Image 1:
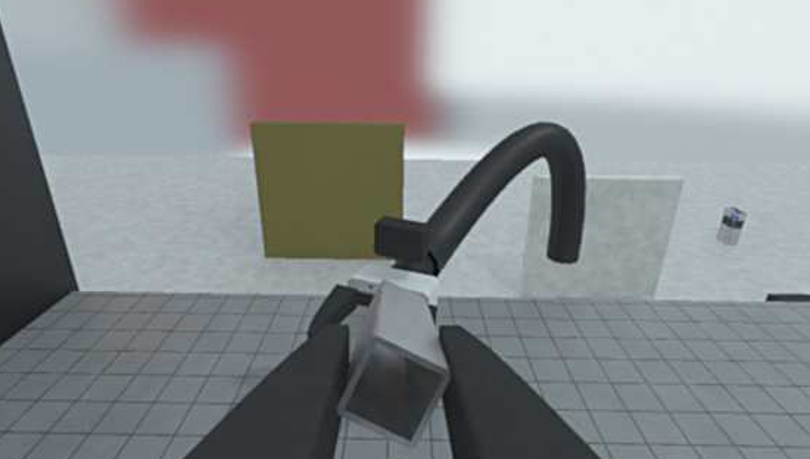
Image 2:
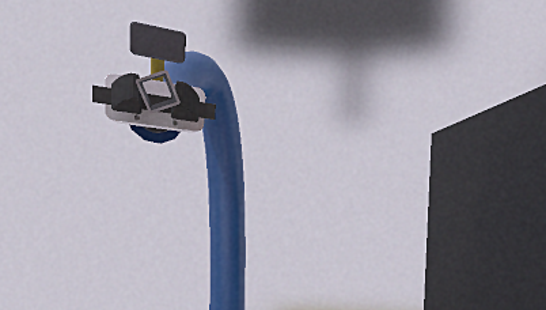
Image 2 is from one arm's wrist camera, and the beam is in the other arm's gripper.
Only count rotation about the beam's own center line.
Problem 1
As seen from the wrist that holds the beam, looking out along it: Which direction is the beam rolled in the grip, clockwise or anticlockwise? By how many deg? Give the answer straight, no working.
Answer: Clockwise, 26°

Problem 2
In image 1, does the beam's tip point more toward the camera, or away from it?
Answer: Away

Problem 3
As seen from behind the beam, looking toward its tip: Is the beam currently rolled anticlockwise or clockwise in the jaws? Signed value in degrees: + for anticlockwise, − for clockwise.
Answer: -26
